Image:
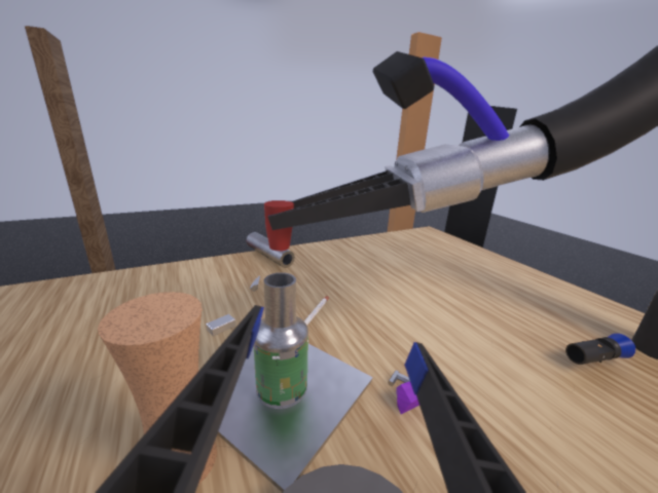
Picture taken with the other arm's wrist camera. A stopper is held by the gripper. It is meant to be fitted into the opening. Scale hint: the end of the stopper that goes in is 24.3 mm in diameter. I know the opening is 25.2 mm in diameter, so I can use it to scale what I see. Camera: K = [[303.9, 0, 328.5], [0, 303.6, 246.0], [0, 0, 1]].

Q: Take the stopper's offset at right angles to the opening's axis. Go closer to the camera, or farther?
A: Closer.

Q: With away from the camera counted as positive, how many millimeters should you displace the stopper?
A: -15.3 mm

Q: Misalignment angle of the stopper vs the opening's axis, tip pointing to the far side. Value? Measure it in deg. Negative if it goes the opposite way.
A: 0

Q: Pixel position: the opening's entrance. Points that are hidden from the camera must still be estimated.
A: [280, 279]

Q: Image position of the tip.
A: [279, 247]

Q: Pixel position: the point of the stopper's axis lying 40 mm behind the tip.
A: [278, 205]

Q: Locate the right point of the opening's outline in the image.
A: [293, 279]

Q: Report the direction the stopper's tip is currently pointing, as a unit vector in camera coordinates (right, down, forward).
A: [-0.04, 0.93, 0.37]

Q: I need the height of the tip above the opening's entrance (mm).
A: 26.1 mm

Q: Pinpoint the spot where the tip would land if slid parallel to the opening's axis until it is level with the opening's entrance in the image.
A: [280, 272]
